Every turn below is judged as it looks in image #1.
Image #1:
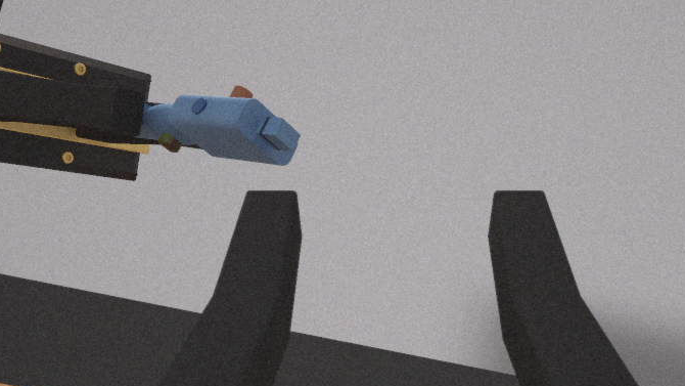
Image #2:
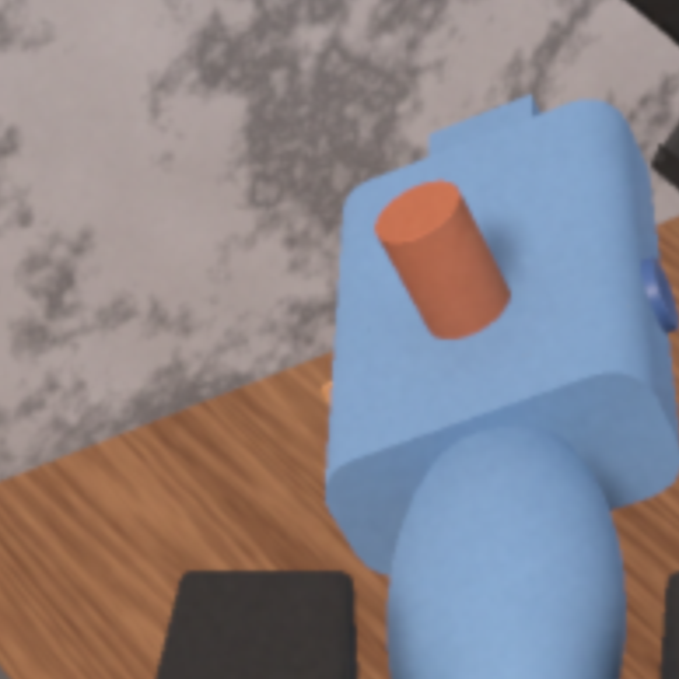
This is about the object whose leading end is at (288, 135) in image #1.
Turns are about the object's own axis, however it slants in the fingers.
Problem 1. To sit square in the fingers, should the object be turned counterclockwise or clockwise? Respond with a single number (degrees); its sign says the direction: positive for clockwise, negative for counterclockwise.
-23
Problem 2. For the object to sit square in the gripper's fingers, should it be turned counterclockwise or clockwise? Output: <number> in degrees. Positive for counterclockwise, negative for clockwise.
+23
